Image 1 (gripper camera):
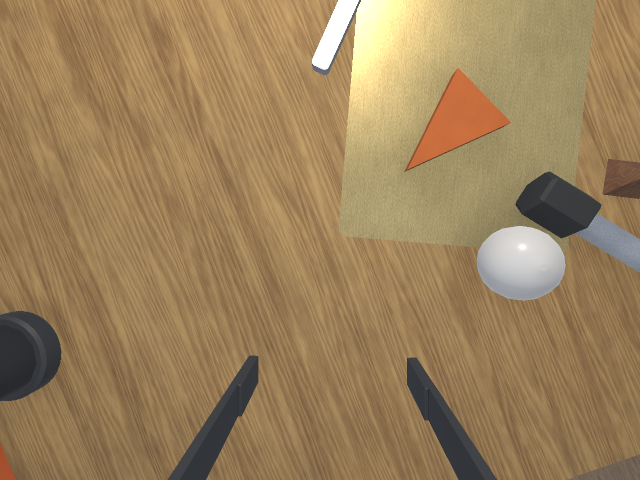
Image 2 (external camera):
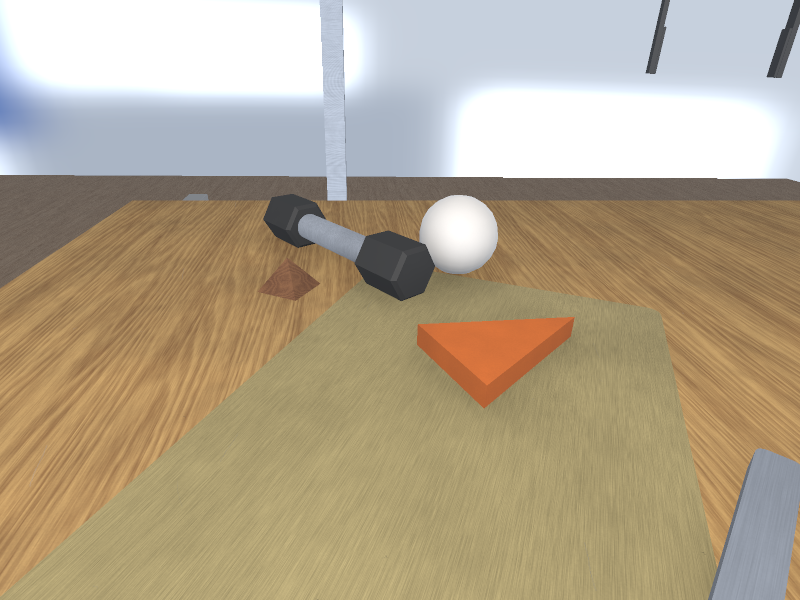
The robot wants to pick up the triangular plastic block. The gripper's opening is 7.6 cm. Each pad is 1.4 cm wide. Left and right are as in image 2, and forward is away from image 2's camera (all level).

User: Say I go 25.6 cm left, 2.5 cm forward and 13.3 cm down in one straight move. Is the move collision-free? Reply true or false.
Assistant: false
